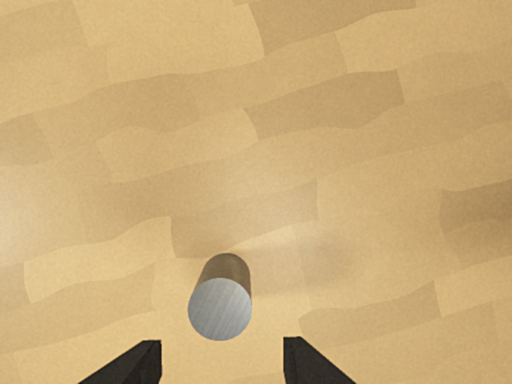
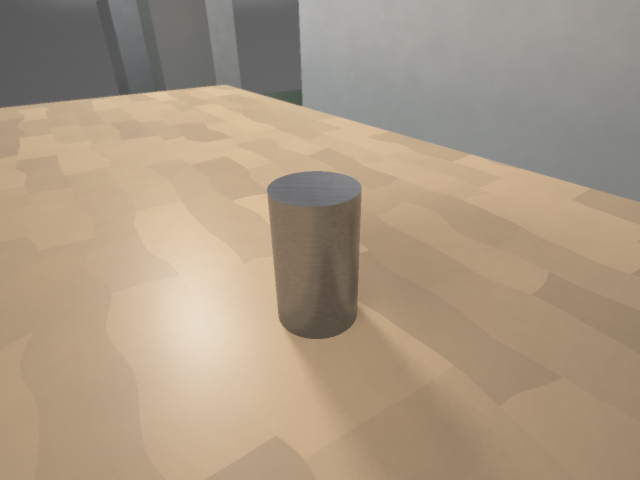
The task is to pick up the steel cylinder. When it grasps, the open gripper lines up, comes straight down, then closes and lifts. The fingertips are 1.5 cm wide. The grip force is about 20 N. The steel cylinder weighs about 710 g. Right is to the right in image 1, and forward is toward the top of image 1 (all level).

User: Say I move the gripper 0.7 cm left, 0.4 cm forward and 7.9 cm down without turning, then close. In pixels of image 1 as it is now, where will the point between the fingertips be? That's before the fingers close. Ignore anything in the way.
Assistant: (219, 283)

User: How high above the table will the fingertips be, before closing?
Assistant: 6.4 cm

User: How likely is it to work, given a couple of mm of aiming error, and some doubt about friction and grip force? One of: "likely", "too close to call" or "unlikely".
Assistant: too close to call
